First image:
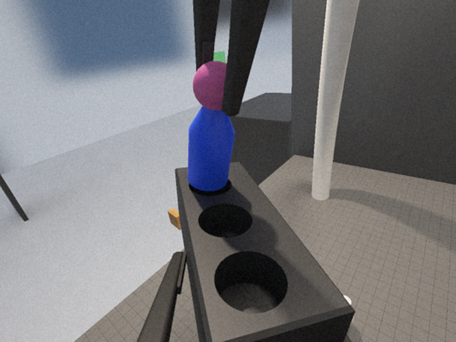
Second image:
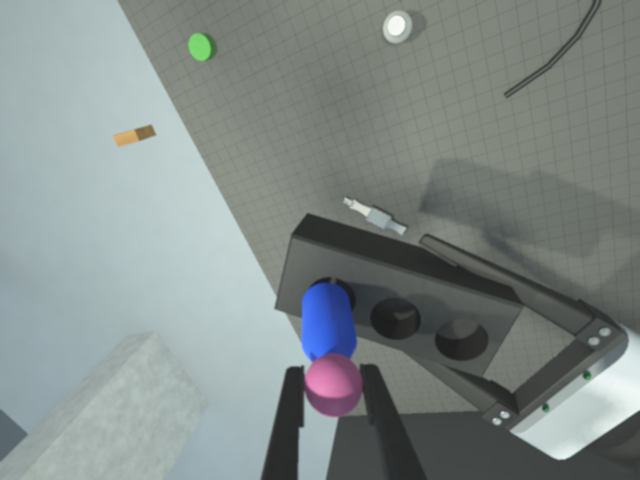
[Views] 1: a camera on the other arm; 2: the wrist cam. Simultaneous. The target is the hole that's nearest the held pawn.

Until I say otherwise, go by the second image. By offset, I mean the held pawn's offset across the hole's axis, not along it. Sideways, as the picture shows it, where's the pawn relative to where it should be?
Too far left
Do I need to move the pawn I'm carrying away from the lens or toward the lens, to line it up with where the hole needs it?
I need to move it toward the lens.
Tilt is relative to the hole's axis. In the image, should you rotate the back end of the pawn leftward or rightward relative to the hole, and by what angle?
Leftward, 13°
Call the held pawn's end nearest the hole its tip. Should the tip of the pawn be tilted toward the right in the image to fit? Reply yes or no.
yes
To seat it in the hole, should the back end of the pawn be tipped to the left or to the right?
left
